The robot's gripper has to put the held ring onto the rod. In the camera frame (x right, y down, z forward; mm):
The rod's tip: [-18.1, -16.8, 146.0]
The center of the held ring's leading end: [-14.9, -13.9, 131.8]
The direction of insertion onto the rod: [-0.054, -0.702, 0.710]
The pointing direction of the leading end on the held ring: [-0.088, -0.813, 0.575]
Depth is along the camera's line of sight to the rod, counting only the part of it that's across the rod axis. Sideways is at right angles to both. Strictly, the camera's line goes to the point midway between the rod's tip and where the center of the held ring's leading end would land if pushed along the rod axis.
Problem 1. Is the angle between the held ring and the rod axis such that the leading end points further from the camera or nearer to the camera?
nearer
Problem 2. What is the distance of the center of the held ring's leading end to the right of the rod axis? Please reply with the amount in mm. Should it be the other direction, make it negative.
1.5
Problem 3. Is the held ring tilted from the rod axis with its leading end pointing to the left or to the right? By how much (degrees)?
3° left
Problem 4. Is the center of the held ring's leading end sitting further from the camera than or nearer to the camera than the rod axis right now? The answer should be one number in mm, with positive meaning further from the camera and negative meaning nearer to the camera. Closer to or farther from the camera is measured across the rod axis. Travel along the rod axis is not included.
-8.2
